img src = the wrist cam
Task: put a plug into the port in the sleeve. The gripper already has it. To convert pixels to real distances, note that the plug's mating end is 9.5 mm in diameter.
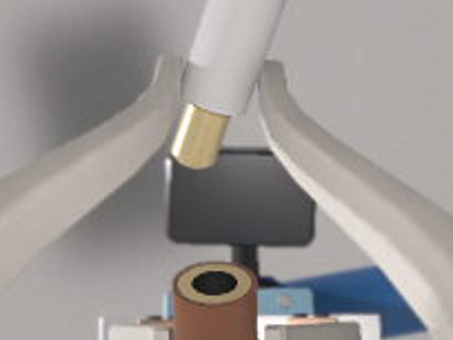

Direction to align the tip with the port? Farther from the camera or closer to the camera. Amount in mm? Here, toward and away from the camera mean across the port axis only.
7 mm closer
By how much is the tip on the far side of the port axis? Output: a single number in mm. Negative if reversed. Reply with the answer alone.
7
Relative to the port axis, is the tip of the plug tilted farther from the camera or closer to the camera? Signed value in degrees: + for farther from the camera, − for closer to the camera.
-1
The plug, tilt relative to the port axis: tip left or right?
left
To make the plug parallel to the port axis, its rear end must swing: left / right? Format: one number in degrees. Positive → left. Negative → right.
20
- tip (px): (190, 161)
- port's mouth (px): (214, 283)
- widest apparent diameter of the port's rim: 46 px
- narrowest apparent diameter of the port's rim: 25 px
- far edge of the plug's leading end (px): (190, 155)
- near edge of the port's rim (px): (215, 295)
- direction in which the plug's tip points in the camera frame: [-0.32, 0.92, 0.24]
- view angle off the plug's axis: 69 degrees
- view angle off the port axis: 59 degrees
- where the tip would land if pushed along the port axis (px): (194, 266)
